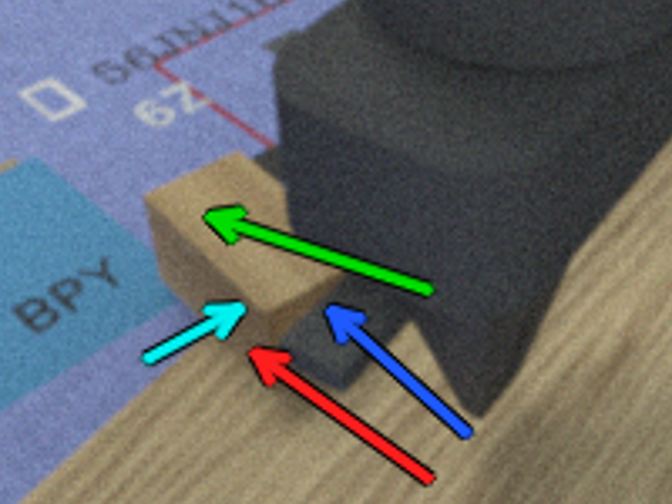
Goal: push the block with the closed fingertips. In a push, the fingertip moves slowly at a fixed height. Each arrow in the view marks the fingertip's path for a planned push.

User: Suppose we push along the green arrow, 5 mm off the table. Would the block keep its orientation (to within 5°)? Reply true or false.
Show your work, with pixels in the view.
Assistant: The push goes from [427, 289] to [210, 216].
In the view, it goes mostly left.
The center of mass is at [256, 268]. Projected to the push's height, it's at [260, 295].
The push's line passes above the center of mass.
Pushing left, above the center of mass, turns it counterclockwise.
Answer: false
